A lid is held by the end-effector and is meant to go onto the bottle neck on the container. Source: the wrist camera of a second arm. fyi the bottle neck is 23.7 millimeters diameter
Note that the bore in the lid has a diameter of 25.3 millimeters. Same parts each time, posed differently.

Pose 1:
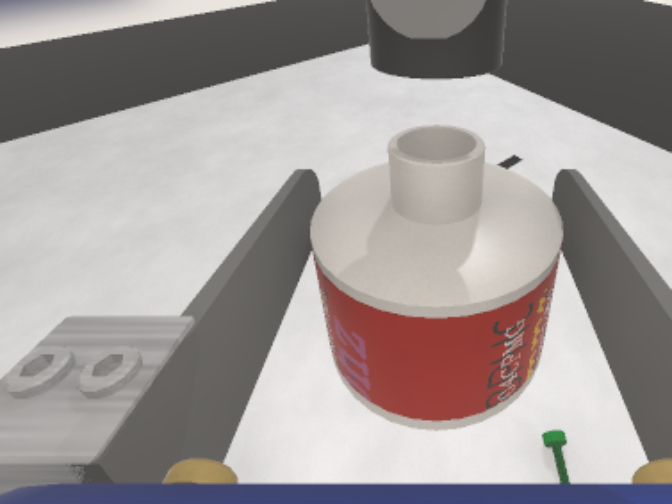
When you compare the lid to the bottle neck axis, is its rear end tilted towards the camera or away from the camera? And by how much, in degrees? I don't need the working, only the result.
0°
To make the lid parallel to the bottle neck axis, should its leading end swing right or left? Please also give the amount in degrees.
0°
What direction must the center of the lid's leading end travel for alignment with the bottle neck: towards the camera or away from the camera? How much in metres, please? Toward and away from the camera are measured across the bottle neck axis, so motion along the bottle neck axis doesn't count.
0.000 m
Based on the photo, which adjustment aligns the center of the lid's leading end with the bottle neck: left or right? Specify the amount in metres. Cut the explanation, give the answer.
0.000 m
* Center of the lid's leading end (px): [436, 62]
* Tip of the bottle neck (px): [436, 142]

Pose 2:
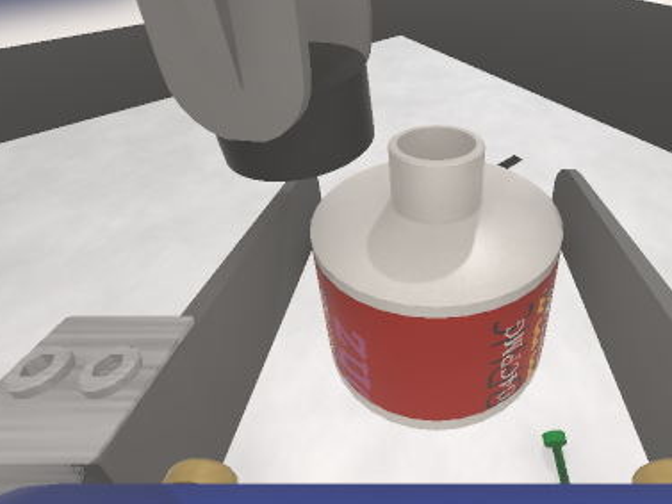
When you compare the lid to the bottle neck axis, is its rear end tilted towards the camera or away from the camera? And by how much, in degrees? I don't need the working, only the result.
Towards, 7°
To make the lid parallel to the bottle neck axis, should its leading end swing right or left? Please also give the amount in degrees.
Left, 2°
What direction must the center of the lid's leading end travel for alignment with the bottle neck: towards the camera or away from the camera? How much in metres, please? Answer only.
Away, 0.009 m
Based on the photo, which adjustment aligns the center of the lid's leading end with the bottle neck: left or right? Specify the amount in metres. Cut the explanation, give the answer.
Right, 0.029 m
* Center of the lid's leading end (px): [303, 139]
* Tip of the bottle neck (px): [436, 142]

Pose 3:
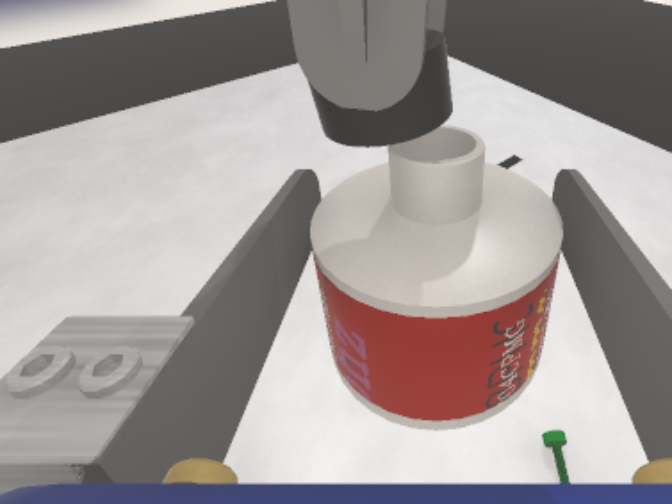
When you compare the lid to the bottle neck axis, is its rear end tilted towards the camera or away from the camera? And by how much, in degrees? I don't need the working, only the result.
Towards, 4°
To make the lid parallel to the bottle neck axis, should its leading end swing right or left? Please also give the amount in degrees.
Left, 7°
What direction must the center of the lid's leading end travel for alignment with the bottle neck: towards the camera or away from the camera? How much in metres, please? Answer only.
Away, 0.004 m
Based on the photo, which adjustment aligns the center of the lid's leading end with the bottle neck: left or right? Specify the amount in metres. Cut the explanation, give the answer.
Right, 0.011 m
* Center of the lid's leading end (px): [388, 115]
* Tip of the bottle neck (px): [436, 142]

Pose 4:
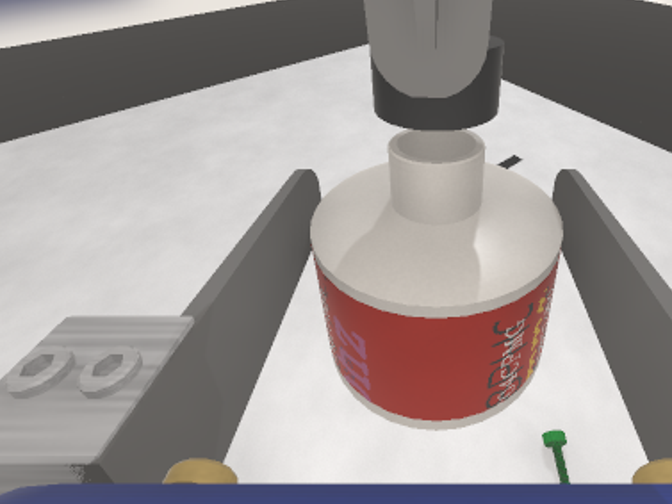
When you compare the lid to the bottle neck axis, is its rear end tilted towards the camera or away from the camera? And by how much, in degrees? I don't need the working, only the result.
0°
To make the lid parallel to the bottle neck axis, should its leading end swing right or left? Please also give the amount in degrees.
0°
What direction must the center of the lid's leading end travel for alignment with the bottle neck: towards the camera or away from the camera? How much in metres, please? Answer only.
0.000 m
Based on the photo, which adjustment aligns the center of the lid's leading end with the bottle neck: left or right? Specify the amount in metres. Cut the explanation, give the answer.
0.000 m
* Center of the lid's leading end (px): [436, 108]
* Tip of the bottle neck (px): [436, 142]

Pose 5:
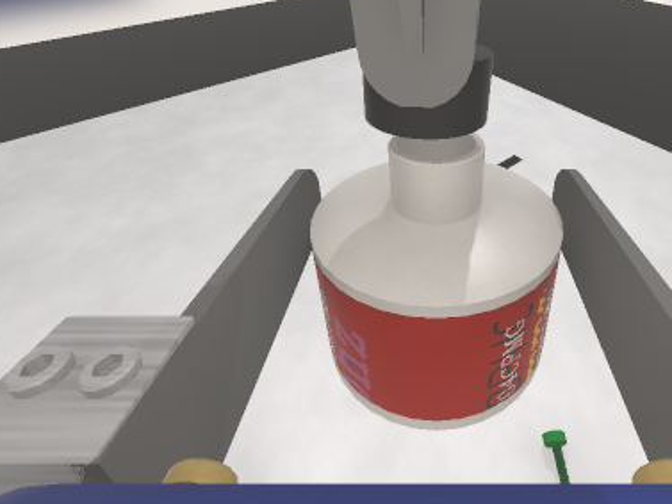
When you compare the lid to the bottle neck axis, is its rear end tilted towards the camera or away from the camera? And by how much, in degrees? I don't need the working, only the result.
0°
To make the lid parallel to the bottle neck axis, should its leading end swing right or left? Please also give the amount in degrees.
Right, 2°
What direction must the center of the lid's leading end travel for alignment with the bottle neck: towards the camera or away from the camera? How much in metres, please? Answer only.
0.000 m
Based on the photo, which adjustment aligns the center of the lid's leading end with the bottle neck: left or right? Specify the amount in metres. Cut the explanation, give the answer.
Right, 0.002 m
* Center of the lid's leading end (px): [426, 115]
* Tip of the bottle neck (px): [436, 142]
